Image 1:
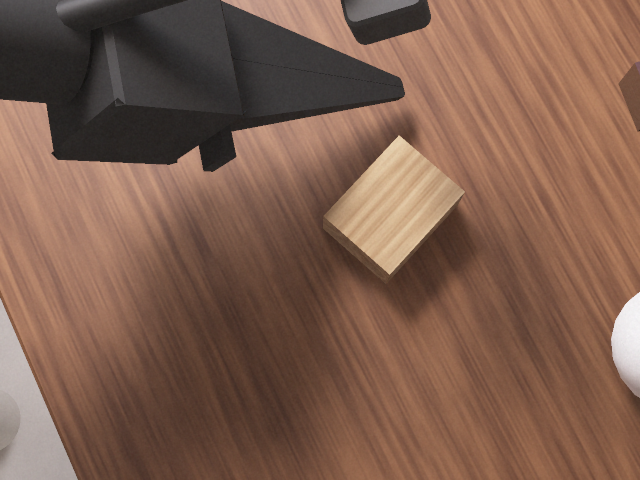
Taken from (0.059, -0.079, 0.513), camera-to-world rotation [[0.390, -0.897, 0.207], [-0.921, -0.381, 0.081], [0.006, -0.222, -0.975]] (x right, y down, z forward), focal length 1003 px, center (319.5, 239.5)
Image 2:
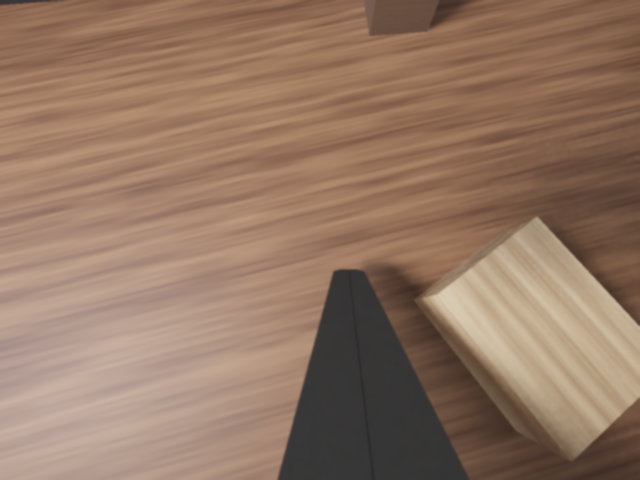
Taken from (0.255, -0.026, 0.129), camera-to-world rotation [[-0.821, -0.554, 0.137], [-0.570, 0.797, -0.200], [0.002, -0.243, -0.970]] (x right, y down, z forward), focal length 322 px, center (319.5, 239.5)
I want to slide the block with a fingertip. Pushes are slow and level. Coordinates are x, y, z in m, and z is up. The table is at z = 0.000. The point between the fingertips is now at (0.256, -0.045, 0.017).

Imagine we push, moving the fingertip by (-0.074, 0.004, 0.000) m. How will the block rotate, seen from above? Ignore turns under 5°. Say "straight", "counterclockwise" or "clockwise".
counterclockwise
